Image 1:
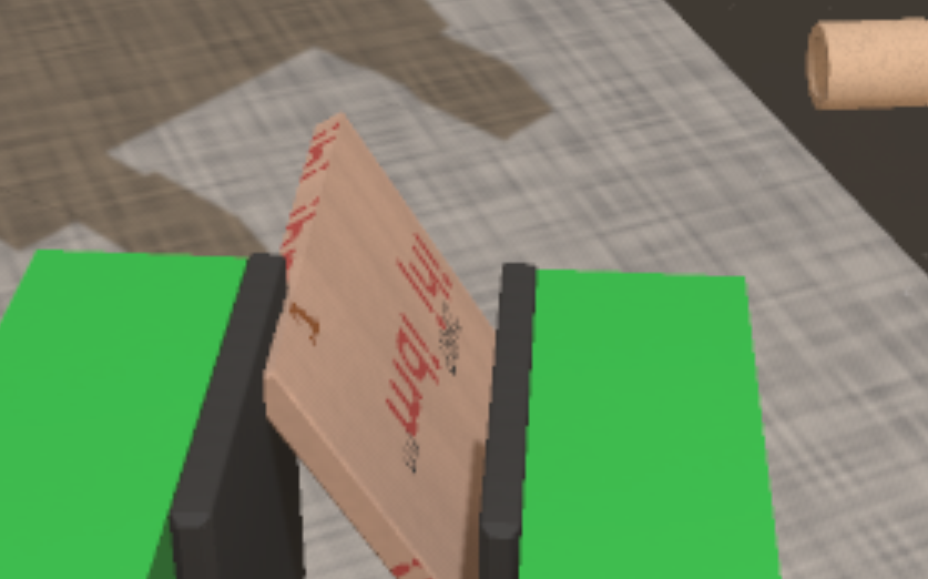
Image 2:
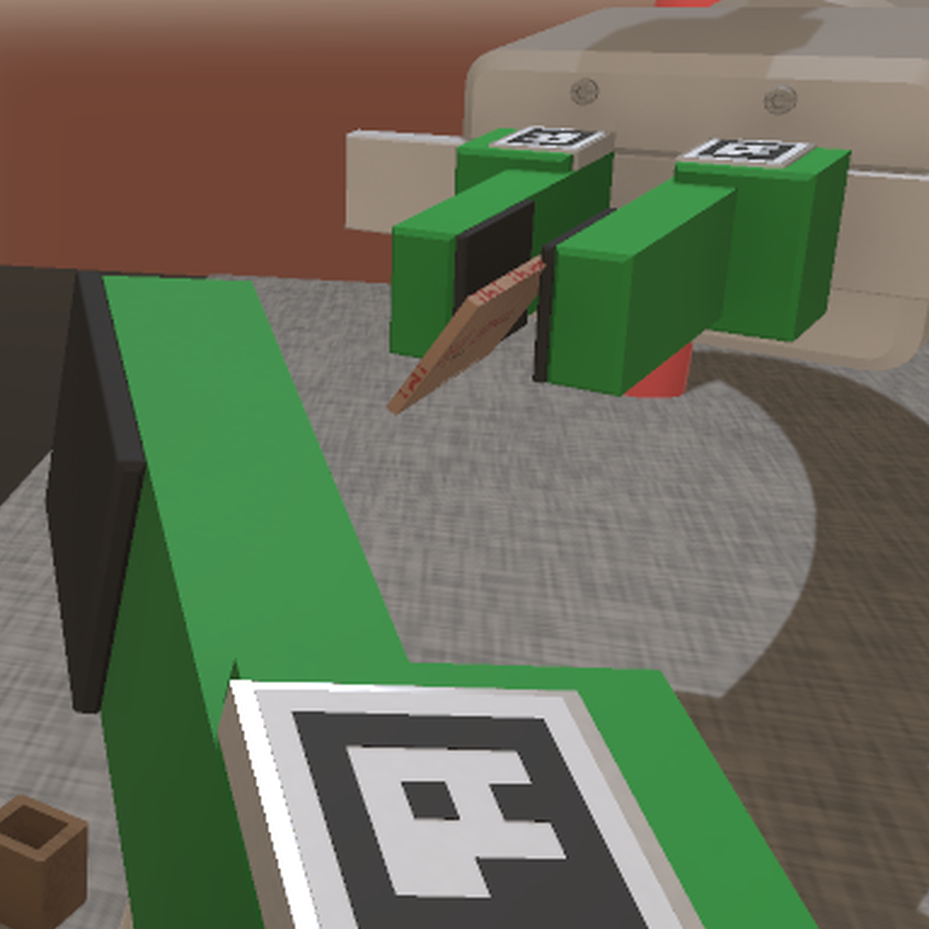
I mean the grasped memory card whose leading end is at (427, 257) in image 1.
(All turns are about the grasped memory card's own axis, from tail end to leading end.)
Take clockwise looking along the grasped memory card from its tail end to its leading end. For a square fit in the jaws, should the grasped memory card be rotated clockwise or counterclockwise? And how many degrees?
32° clockwise

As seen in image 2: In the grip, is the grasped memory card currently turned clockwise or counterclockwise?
Clockwise
